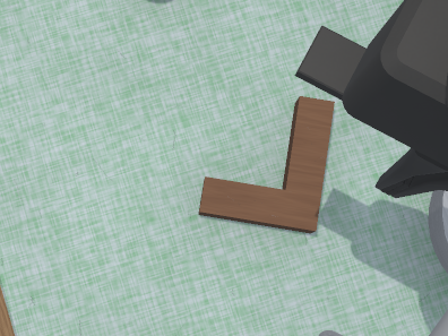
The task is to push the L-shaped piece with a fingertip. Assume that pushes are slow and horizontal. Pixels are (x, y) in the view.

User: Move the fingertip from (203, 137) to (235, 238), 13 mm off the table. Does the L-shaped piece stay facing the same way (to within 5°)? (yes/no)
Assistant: no
